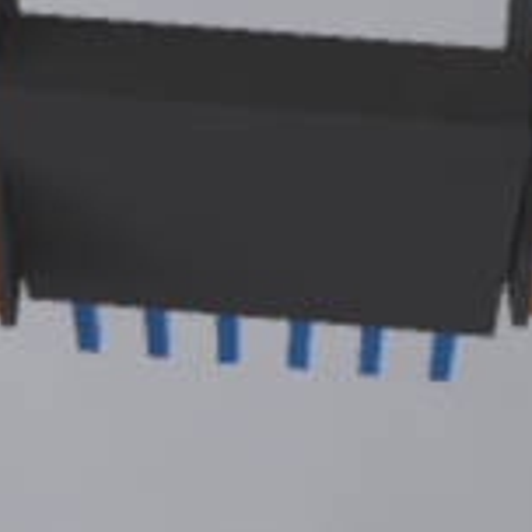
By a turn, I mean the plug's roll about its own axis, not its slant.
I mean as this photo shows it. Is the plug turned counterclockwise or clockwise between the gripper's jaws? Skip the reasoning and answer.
Clockwise
